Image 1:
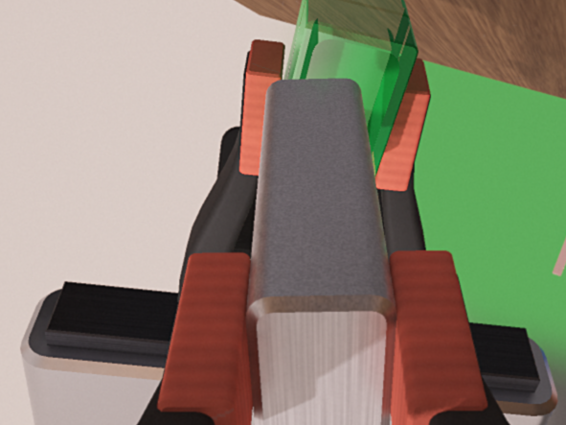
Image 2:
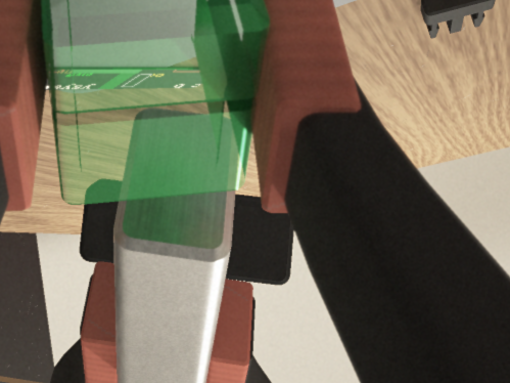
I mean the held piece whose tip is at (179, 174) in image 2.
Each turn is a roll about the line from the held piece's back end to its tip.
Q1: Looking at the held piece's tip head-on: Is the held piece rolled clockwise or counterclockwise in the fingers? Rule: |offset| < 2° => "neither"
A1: neither
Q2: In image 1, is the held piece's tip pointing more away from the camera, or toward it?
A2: Away
